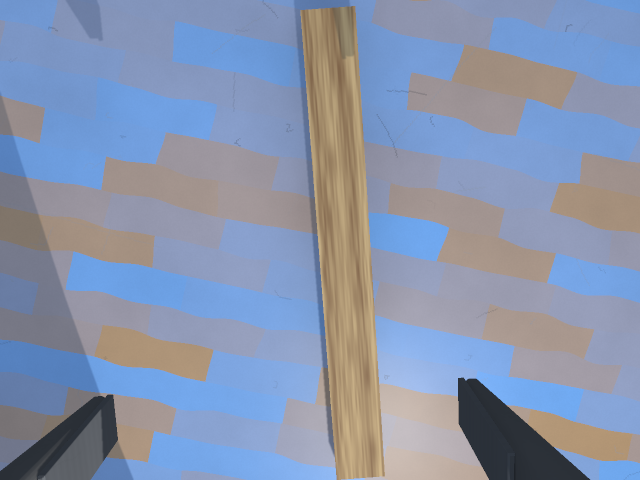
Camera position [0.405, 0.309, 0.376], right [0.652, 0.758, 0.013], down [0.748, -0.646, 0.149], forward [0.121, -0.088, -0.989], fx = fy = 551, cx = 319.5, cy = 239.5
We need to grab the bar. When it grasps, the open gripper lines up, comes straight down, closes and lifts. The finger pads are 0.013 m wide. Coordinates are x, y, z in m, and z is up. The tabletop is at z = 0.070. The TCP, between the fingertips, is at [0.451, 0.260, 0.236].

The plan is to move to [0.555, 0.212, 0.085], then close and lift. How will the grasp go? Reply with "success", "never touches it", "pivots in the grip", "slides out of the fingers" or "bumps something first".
success
